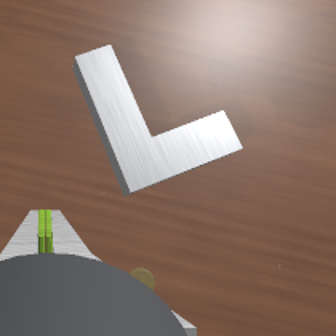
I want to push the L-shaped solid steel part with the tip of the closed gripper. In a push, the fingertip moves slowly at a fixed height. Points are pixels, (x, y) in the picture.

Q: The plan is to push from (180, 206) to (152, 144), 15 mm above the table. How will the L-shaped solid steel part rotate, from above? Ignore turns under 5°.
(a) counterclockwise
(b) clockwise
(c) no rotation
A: c
